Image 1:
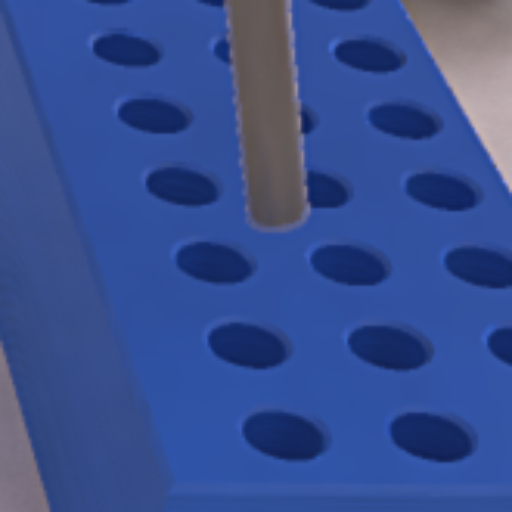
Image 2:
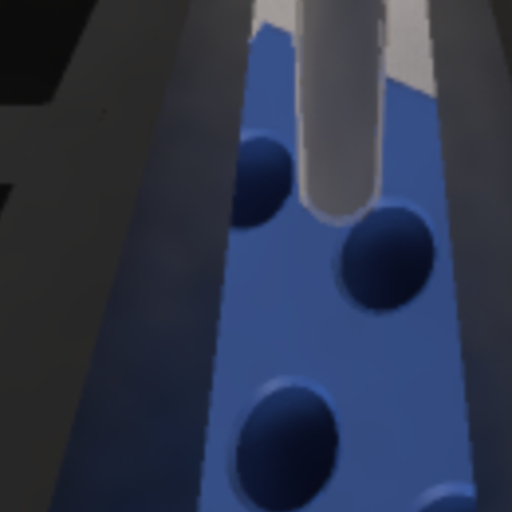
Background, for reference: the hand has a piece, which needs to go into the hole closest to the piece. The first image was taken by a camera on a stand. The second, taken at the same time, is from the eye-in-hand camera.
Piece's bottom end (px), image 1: (278, 222)
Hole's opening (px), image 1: (247, 341)
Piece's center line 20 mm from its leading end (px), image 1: (266, 97)
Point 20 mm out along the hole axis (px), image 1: (274, 234)
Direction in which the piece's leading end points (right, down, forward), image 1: [0.18, 0.89, 0.42]
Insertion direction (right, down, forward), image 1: [-0.07, 0.79, 0.61]
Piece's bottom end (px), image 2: (339, 189)
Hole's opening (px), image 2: (385, 253)
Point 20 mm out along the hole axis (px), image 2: (333, 180)
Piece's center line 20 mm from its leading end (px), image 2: (340, 81)
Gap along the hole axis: 21.0 mm
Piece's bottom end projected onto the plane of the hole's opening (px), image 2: (393, 266)
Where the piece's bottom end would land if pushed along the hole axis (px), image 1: (250, 335)
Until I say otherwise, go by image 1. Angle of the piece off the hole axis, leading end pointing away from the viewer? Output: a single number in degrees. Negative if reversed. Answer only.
-7
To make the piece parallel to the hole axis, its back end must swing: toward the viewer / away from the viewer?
Toward
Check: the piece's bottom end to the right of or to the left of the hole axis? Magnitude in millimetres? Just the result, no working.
0.1 mm right
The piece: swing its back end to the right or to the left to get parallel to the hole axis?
Right
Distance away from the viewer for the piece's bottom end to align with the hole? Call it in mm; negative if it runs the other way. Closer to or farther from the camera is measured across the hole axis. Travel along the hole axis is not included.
-2.0
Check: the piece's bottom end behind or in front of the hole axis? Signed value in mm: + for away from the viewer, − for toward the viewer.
2.0
